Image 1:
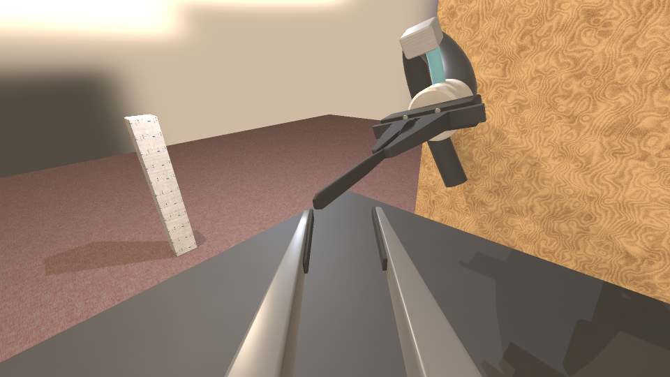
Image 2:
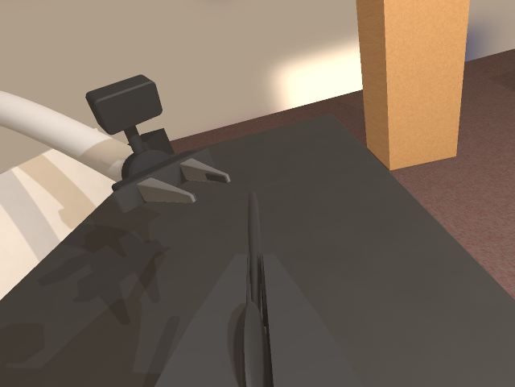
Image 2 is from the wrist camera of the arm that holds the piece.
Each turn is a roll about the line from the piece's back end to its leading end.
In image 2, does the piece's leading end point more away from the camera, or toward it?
Away

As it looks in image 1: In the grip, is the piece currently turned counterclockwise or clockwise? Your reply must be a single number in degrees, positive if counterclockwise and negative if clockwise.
-16

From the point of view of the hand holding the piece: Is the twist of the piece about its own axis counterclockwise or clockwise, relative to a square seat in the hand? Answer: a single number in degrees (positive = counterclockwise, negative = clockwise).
16

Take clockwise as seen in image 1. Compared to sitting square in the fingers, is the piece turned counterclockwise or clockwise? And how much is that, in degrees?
Clockwise, 16°
